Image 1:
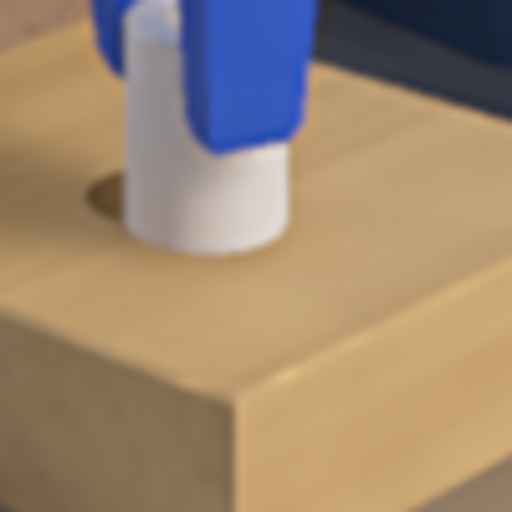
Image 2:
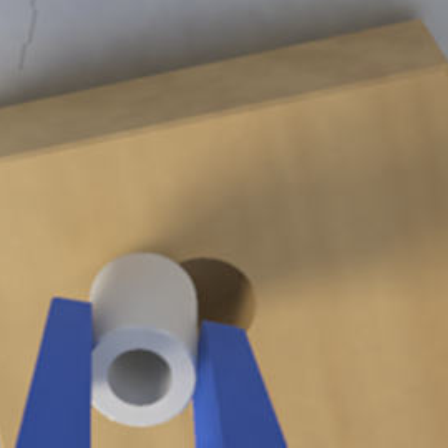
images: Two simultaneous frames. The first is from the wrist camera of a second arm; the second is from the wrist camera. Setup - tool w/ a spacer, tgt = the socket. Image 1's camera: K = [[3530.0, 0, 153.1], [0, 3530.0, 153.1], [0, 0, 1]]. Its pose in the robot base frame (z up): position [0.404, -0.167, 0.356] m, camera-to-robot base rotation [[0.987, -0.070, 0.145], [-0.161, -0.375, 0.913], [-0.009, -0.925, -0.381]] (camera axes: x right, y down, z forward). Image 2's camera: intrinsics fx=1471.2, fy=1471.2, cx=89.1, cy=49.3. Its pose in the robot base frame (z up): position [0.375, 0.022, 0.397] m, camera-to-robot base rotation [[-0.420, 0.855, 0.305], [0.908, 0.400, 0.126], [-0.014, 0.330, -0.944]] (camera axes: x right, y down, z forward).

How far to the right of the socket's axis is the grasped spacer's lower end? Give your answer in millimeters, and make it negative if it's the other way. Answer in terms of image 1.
2.8
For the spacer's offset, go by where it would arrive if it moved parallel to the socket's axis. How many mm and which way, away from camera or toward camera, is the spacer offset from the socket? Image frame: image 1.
5.9 mm toward the camera.
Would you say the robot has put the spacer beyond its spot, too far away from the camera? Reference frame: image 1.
No
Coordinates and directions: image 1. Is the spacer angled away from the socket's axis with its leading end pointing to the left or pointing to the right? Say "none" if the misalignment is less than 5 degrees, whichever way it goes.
none
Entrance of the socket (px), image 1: [165, 195]
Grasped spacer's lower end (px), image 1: [205, 218]
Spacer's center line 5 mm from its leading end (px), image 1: [206, 153]
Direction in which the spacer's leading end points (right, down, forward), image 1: [-0.01, 0.91, 0.41]
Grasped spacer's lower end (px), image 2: [142, 300]
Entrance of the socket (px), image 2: [202, 305]
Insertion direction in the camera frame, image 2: [0.01, -0.33, 0.94]
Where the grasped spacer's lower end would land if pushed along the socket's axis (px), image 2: [142, 297]
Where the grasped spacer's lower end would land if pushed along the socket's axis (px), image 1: [205, 228]
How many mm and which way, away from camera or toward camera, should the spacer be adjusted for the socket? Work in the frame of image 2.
1.6 mm away from the camera.
